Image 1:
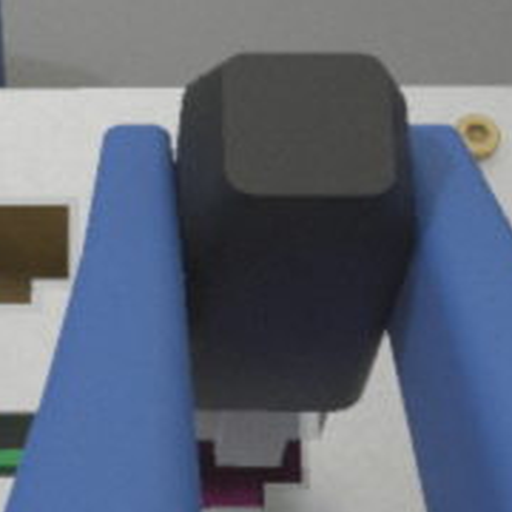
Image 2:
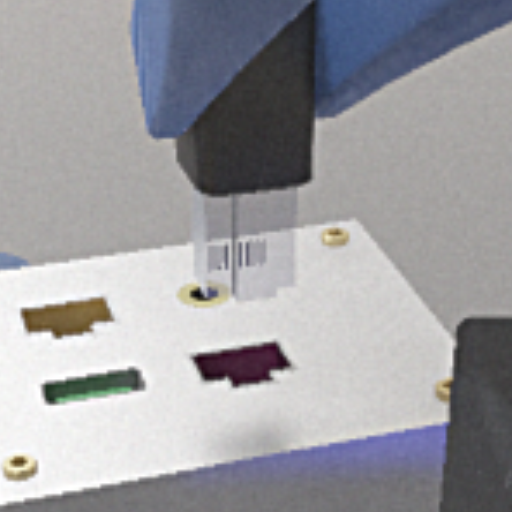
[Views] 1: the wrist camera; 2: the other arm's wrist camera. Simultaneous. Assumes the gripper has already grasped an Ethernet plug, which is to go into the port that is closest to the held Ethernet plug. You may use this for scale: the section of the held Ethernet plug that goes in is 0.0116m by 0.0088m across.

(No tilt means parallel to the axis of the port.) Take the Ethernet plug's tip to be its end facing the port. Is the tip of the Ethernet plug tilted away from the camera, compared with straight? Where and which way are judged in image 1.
No
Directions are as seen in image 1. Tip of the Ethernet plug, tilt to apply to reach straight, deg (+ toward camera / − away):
-3°
